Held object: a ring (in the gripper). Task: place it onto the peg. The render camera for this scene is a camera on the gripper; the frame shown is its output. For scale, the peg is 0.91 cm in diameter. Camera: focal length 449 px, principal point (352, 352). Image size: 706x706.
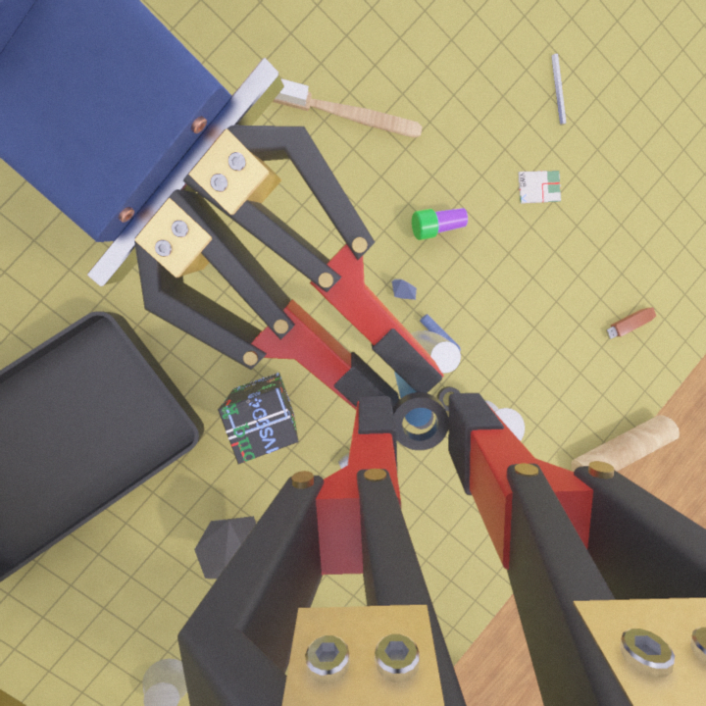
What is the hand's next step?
It's lined up and straight, so slide it straight on.

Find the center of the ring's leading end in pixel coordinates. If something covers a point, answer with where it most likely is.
(418, 417)

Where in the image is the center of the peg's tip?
(418, 414)

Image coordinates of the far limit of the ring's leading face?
(425, 442)

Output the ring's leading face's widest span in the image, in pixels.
56 px

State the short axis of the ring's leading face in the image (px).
51 px

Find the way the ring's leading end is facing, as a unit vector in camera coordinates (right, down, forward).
[0.02, -0.26, 0.97]

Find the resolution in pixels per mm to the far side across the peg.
2.8

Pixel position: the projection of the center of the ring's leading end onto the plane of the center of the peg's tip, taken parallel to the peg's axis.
(417, 414)
